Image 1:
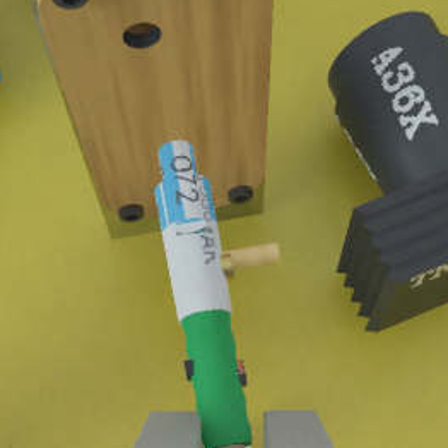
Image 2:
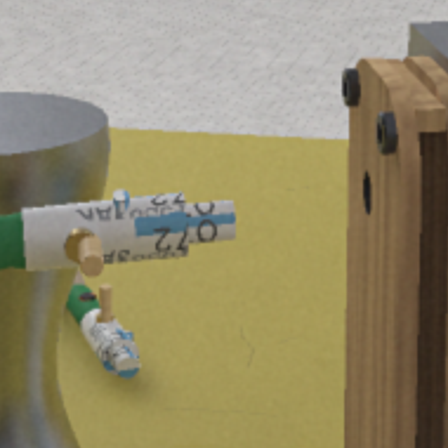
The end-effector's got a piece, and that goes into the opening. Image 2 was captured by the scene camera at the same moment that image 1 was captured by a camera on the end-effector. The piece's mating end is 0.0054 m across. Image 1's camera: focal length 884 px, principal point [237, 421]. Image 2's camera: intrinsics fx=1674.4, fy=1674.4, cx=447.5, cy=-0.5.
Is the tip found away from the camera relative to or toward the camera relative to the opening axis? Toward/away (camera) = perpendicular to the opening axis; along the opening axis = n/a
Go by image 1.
Away
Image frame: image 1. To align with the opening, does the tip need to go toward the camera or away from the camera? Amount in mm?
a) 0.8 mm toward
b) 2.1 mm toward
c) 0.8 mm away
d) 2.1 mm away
b
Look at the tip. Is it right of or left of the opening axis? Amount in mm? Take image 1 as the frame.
Right, 2.0 mm
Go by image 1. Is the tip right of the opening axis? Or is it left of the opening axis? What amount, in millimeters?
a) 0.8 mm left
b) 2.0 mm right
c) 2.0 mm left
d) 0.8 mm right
b
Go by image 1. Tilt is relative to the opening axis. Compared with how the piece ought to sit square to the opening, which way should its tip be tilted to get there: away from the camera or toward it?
Away from the camera
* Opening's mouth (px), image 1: [142, 35]
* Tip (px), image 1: [175, 148]
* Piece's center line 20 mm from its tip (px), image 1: [197, 271]
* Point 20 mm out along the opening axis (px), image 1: [162, 151]
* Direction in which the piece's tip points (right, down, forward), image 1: [-0.18, -0.97, 0.17]
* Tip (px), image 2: [233, 219]
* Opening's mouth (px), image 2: [367, 193]
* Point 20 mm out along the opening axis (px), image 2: [222, 200]
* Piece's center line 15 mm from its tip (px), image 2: [120, 230]
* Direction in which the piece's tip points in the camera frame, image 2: [0.97, -0.07, 0.23]
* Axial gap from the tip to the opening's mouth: 18.8 mm
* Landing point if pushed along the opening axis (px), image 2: [370, 212]
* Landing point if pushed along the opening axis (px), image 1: [156, 42]
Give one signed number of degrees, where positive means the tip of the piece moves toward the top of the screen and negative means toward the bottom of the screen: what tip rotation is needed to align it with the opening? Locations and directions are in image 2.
-2
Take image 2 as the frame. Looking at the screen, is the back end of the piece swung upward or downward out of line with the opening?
downward
